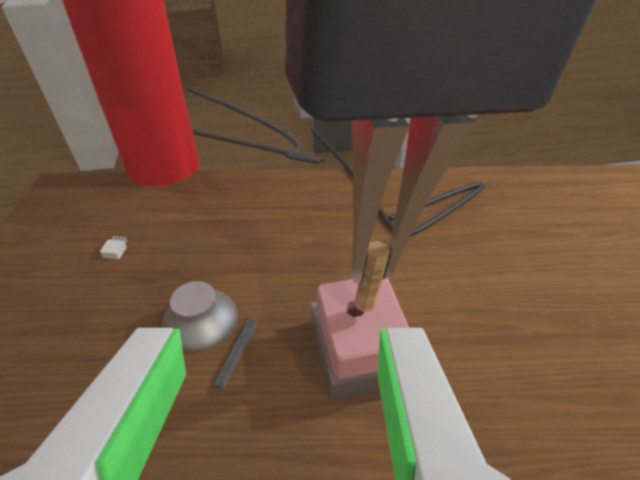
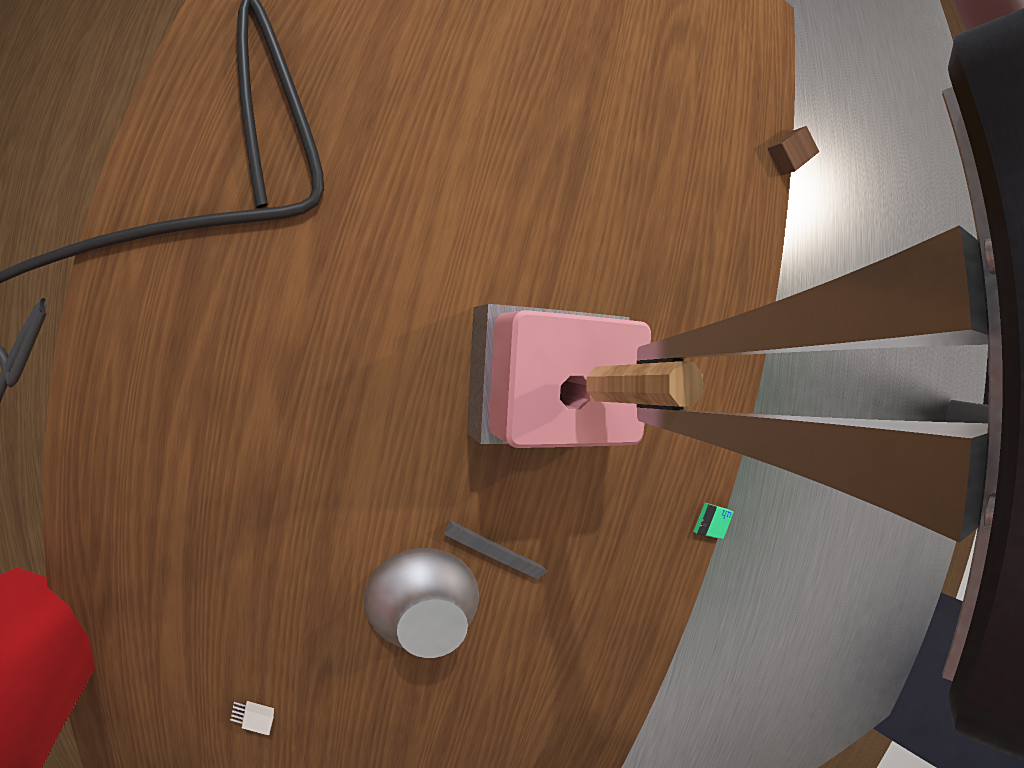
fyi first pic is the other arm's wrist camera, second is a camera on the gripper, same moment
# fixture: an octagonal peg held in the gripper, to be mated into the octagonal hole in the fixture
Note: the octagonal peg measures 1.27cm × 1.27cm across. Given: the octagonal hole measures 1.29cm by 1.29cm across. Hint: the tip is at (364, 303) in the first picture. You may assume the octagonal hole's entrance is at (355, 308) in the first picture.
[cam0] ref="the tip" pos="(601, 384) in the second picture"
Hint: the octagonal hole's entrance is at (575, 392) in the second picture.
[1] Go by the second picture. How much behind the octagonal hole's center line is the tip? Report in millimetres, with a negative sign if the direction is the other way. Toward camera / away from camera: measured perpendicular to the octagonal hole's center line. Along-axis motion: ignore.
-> 4.4
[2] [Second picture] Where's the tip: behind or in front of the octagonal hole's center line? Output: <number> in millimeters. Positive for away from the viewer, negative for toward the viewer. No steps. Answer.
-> 4.4
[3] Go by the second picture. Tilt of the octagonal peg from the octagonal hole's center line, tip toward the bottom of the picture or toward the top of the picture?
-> down
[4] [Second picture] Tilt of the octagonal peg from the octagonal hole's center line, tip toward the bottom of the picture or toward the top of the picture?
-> down
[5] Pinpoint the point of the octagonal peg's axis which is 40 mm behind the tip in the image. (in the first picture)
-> (375, 260)
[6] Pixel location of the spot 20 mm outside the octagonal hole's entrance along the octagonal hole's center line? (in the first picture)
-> (356, 289)
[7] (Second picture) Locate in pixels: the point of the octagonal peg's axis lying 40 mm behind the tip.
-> (667, 384)
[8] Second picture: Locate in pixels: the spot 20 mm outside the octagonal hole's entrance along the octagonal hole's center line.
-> (601, 399)
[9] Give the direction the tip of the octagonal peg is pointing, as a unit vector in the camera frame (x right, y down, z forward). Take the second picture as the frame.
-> [-0.34, 0.00, 0.94]
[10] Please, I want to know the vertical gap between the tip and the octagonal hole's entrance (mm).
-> 10.5 mm
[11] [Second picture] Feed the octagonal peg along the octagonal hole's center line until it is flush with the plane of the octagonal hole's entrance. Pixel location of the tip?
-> (588, 381)
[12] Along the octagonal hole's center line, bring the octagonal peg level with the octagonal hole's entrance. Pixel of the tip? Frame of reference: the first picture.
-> (364, 313)
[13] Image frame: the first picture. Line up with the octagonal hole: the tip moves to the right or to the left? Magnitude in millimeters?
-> left, 6.0 mm
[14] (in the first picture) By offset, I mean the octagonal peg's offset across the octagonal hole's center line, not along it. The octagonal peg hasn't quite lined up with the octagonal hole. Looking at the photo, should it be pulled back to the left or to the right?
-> It should be pulled back to the left.
